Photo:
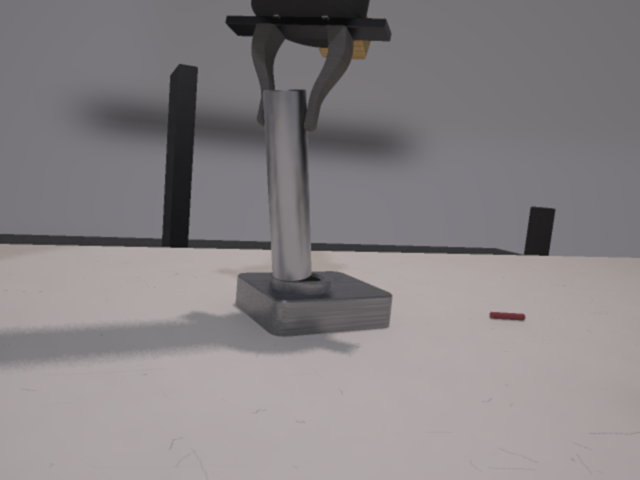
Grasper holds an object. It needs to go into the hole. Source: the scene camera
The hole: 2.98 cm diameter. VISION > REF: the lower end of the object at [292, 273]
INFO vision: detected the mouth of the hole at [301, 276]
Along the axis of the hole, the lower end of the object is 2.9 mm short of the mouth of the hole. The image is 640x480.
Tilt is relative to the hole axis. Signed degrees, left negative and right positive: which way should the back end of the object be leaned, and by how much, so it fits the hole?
+7°
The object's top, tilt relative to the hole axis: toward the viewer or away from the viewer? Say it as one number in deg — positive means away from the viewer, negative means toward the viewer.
-9
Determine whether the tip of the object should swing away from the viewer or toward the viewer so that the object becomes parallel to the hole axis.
toward
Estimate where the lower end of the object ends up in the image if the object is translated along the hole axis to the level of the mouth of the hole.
[291, 277]
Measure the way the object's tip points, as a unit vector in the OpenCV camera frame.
[0.02, 0.96, 0.29]
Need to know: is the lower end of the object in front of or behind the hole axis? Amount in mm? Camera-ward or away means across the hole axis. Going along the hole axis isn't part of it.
Hard to tell from this view: probably between 9.0 mm in front and 6.0 mm behind. I'd look again from closer, or from another side.
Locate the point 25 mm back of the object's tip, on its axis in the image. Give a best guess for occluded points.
[290, 239]
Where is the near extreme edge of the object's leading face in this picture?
[291, 280]
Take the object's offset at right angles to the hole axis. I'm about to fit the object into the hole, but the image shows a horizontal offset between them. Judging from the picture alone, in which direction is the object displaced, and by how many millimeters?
Left, 6.9 mm.
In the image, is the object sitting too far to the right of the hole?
No
